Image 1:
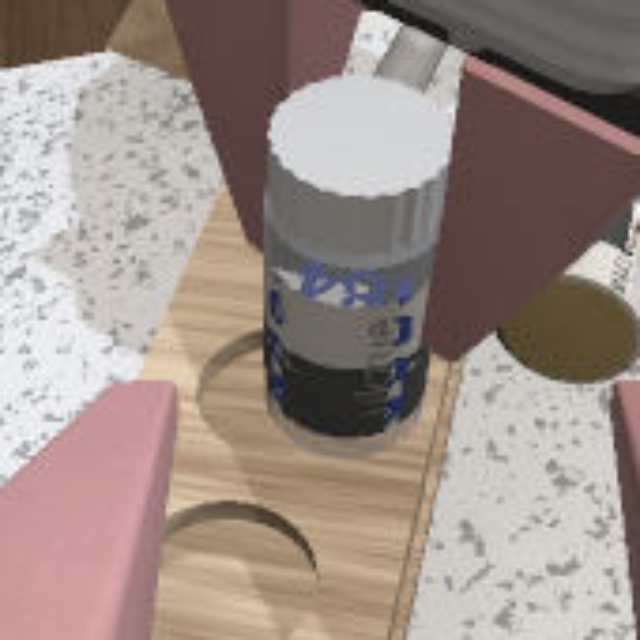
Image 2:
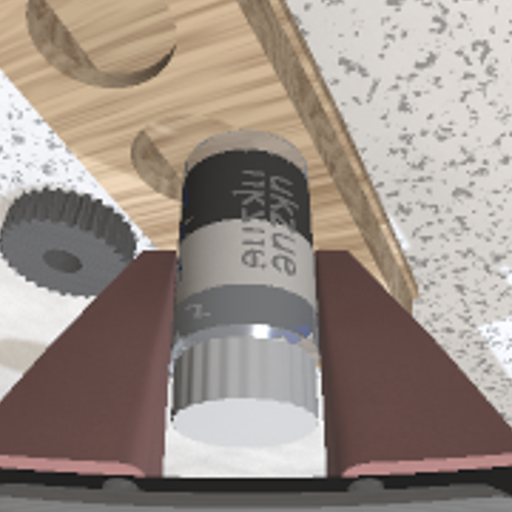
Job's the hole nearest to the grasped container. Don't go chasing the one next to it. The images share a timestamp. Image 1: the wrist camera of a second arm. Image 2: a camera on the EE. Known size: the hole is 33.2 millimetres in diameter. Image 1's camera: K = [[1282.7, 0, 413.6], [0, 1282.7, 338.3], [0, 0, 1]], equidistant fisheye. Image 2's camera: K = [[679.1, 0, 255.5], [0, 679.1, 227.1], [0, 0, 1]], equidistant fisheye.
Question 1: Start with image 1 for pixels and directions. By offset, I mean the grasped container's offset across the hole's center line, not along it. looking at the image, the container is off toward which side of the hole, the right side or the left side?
the right side
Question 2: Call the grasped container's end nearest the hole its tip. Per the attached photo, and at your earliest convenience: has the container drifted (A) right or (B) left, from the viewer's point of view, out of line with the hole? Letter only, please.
A
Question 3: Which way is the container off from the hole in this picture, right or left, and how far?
Right, 11 mm
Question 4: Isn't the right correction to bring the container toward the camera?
No
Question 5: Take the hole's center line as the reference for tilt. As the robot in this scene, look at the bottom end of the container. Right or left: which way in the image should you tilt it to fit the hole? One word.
right
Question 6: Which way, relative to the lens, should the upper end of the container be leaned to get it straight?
Away from the lens
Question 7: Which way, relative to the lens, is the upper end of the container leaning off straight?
Toward the lens
